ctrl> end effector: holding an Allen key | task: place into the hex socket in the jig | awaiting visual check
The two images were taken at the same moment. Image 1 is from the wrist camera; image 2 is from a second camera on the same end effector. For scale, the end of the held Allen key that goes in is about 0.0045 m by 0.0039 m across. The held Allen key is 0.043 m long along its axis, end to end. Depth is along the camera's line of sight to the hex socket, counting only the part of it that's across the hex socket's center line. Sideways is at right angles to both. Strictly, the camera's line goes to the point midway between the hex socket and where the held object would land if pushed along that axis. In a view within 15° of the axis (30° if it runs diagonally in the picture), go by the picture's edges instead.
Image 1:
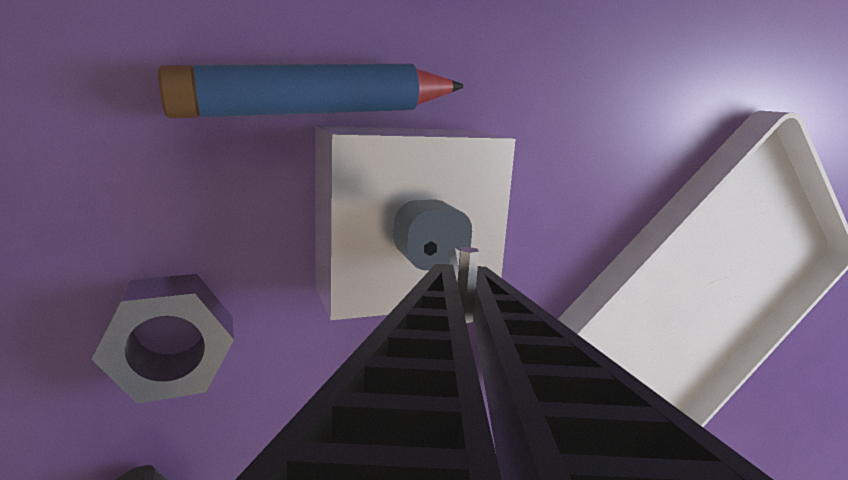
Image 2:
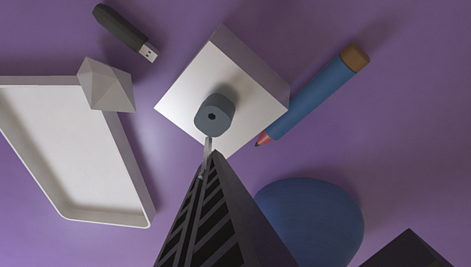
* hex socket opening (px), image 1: (430, 248)
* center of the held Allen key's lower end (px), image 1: (454, 255)
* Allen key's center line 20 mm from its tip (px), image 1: (458, 278)
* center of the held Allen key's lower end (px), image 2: (208, 139)
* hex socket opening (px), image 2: (211, 116)
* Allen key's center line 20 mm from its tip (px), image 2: (207, 154)
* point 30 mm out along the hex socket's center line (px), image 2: (198, 147)
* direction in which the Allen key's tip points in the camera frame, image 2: [-0.04, -0.38, 0.92]
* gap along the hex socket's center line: 18.9 mm
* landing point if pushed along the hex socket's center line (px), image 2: (216, 120)
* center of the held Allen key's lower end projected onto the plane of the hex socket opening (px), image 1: (431, 237)

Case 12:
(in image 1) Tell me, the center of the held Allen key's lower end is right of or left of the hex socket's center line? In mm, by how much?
0.4 mm right

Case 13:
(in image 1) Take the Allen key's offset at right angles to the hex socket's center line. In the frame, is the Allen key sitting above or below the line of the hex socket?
Above

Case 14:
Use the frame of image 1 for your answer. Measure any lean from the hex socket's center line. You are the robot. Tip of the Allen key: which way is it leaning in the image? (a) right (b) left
a
